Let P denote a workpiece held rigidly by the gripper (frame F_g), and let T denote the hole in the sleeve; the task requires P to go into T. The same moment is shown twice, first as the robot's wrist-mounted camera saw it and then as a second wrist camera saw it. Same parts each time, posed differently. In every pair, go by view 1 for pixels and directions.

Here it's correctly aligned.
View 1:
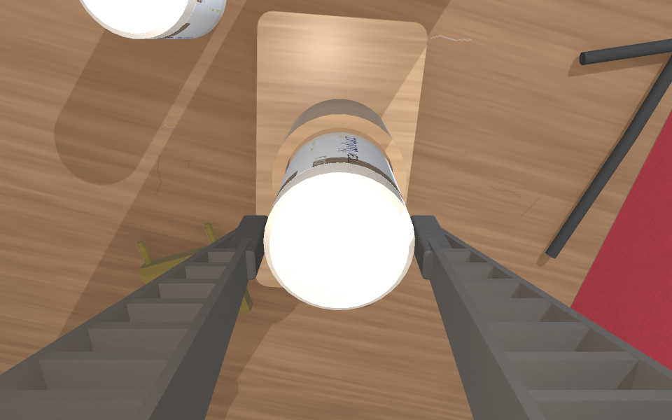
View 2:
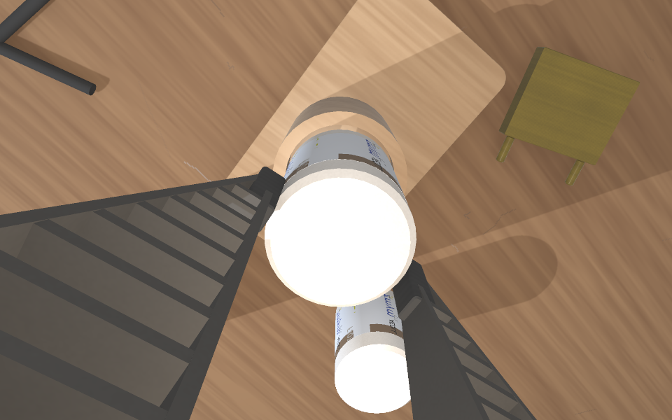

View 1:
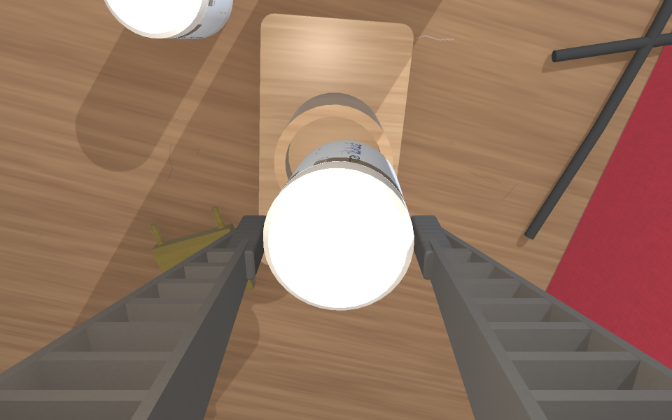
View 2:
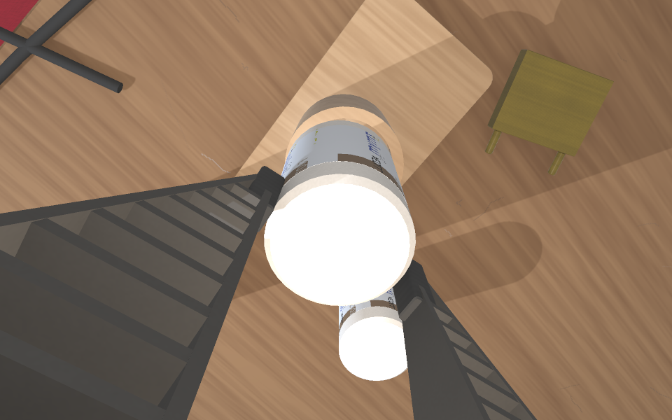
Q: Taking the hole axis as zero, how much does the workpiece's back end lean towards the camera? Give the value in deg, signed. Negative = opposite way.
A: 4
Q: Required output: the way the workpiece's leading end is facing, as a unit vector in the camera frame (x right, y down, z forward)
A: [0.05, -0.28, 0.96]

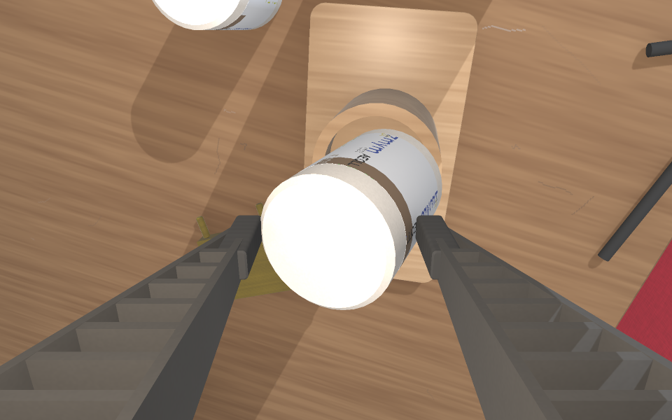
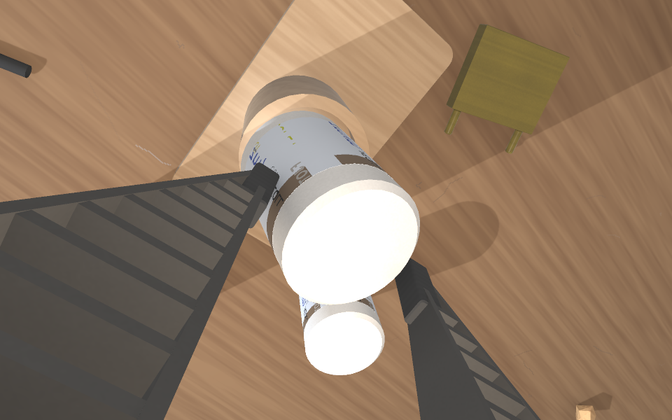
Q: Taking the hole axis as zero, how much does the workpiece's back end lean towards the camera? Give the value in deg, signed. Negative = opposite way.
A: -5
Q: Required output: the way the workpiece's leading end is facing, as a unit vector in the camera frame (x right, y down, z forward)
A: [0.41, -0.37, 0.83]
